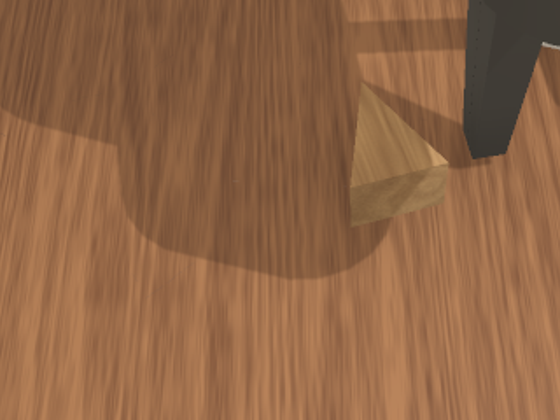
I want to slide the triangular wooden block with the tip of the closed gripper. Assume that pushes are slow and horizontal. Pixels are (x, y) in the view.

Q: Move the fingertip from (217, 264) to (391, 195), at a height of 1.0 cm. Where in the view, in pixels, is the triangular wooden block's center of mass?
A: (385, 163)

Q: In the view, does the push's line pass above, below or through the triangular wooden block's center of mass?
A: Below it

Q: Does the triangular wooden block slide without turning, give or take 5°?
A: No
